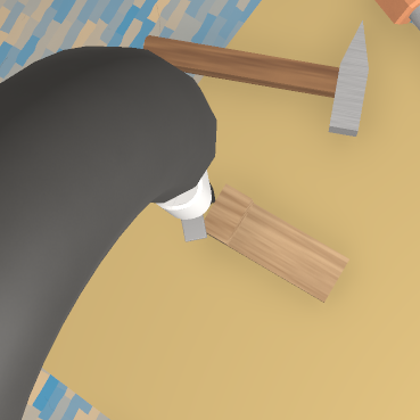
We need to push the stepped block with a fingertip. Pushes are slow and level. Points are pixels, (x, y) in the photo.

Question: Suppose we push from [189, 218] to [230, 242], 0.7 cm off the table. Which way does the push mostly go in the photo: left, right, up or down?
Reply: right

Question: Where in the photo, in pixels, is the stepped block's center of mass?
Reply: [263, 237]

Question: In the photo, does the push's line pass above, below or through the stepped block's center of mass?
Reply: Below it

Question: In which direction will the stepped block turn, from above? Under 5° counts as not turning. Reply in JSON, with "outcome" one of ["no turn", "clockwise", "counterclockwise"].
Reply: {"outcome": "counterclockwise"}
